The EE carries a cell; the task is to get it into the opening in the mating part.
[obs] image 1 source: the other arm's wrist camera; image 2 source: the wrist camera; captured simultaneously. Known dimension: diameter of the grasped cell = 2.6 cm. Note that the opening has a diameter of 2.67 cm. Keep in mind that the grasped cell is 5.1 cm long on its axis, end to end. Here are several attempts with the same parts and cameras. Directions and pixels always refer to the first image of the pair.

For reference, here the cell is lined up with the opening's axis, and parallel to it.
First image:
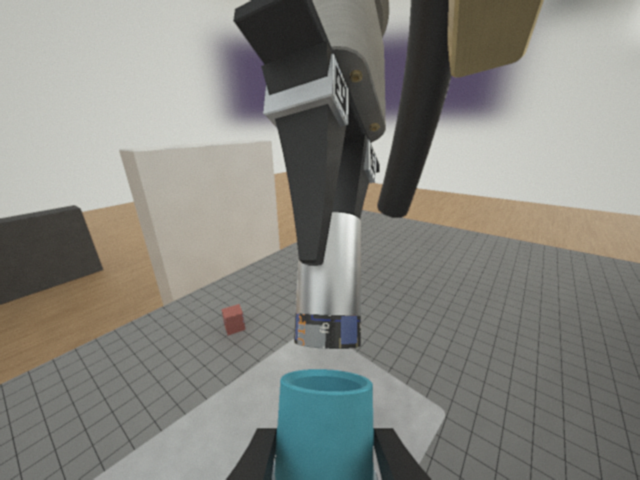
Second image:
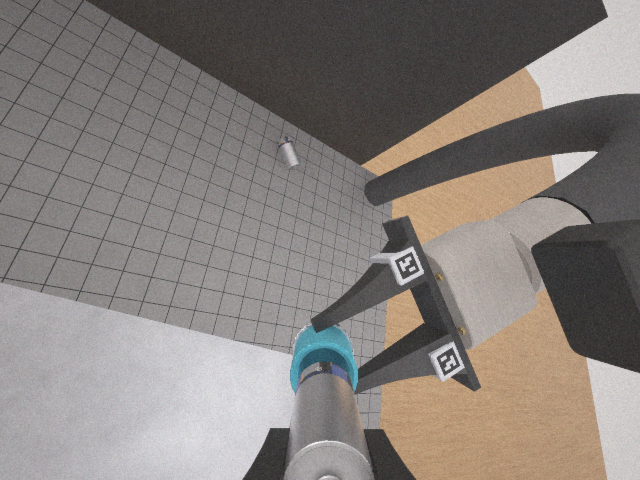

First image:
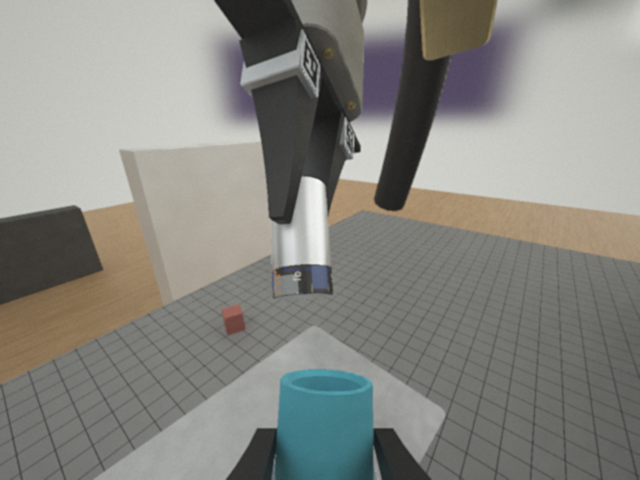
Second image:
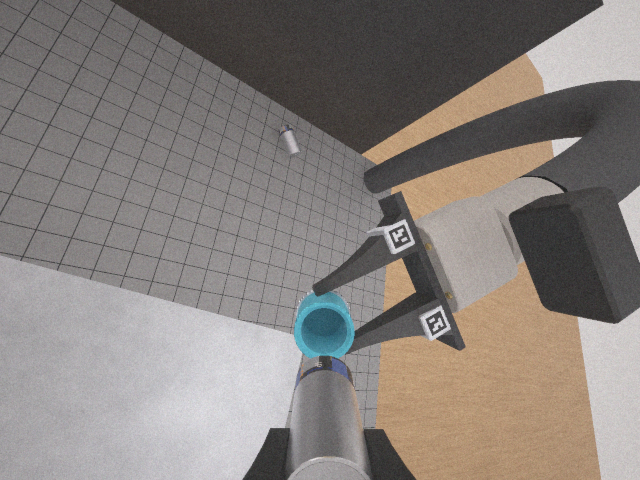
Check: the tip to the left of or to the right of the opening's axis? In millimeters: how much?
Left, 10 mm

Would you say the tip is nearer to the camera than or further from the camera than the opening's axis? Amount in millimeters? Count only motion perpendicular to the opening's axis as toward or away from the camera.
Further, 5 mm
